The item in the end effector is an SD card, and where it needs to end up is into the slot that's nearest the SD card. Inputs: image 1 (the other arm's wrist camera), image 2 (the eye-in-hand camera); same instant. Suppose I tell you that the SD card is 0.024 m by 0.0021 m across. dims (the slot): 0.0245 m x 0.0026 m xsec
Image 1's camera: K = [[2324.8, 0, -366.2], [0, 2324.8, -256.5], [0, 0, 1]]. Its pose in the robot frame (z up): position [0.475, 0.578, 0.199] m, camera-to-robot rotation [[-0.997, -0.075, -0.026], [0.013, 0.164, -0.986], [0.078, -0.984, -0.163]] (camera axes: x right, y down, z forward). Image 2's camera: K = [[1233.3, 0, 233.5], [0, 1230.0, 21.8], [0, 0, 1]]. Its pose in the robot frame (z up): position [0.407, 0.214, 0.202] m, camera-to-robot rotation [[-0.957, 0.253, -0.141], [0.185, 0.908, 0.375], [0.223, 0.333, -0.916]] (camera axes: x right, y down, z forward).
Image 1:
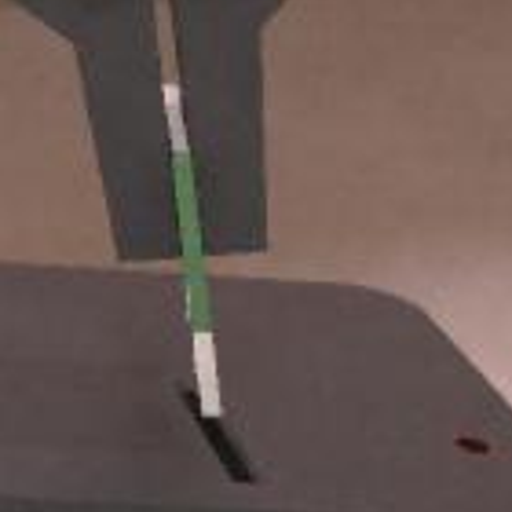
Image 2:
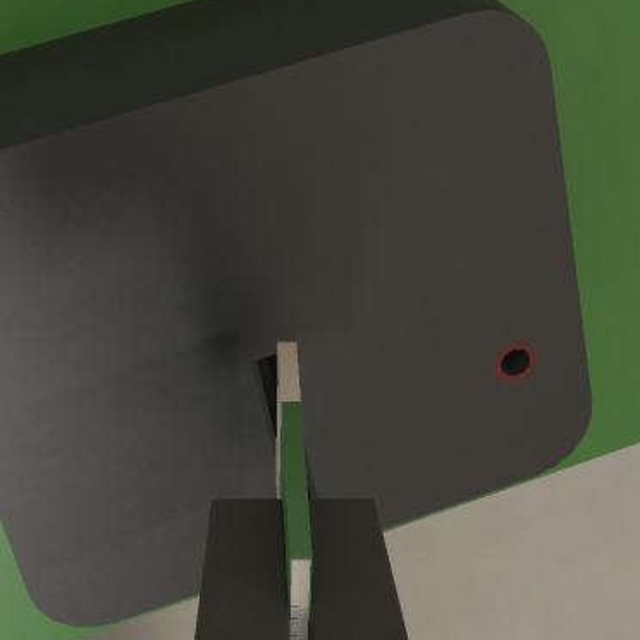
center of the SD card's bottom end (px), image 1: (205, 369)
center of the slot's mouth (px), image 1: (217, 431)
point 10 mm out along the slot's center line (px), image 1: (227, 351)
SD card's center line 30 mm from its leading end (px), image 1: (177, 135)
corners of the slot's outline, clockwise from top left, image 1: (179, 385), (199, 386), (259, 481), (236, 479)
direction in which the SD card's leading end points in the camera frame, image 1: [0.15, 0.97, 0.17]
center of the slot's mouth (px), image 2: (287, 438)
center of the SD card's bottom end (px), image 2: (285, 423)
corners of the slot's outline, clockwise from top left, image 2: (257, 364), (278, 357), (314, 509), (295, 515)
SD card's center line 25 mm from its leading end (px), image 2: (295, 593)
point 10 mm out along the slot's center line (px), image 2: (309, 493)
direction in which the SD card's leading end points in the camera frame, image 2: [0.00, -0.39, 0.92]
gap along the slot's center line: 4.8 mm
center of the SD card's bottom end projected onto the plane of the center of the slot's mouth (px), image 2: (275, 398)
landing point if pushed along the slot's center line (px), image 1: (200, 406)

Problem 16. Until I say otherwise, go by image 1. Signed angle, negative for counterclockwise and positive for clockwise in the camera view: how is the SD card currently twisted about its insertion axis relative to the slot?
12°

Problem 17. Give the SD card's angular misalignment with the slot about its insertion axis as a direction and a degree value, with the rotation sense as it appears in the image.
clockwise 12 deg

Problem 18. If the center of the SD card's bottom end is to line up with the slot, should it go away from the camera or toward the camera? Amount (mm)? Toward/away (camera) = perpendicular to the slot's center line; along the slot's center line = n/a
toward, 6.0 mm

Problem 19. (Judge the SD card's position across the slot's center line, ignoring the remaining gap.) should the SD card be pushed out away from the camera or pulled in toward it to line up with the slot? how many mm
pulled in toward the camera, 6.0 mm

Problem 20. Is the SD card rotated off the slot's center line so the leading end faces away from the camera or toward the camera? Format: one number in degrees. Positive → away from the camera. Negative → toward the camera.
4

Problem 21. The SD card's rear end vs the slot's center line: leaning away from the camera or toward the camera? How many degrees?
toward, 4 deg

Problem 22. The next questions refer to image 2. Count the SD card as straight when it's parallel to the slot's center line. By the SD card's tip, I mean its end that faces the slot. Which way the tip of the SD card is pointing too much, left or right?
It points too much to the right.
